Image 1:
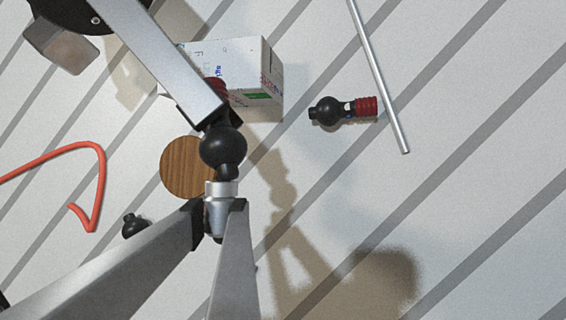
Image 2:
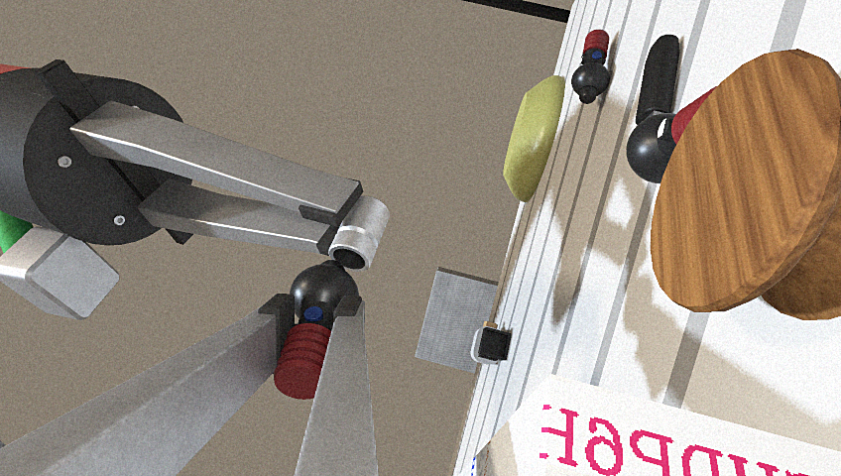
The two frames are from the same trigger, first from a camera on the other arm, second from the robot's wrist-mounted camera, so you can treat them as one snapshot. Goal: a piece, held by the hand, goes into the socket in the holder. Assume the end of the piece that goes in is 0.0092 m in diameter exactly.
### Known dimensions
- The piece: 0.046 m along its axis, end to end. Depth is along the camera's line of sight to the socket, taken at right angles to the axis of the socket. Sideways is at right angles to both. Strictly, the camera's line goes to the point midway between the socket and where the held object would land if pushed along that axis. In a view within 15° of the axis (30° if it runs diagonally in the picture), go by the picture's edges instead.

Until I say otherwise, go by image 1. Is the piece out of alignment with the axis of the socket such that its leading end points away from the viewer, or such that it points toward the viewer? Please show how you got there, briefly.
If it were straight, the piece would be seen about 87° from end-on
It's seen about 105° from end-on
Its rear end leans 105 - 87 = 18° away from the viewer, so its leading end points toward the viewer
=> toward
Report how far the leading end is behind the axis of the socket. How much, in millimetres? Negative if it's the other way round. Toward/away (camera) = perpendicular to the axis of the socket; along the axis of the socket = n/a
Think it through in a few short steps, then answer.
Image 1: leading end at (229, 178), socket at (221, 181)
Image 2: leading end at (332, 268), socket at (349, 259)
Let g be the gap along the axis, d the offset away from image 1's camera, and s the offset to the right in image 1
s ≈ 3.1 mm
In image 1 it looks 1.2 mm out along the axis: 1.0 g + 0.06 d = 1.2
In image 2 it looks -3.8 mm across the axis (right is positive): 0.77 d + 0.64 s = -3.8
Solving: g = 1.7 mm, d = -7.5 mm
=> -7.5
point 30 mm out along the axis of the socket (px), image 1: (223, 114)
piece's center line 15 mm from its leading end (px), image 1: (222, 146)
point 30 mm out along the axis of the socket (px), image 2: (313, 341)
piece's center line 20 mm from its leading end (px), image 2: (320, 310)
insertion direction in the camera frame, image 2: [0.24, -0.76, 0.60]
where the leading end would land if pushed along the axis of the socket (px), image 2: (334, 265)
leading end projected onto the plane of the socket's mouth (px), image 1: (229, 182)
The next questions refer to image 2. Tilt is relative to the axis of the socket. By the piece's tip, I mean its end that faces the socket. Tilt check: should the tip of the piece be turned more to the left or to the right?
right
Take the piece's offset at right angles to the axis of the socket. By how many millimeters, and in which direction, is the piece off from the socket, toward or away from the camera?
7.3 mm away from the camera
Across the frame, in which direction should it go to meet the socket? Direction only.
right
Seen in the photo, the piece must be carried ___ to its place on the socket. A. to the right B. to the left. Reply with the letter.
A
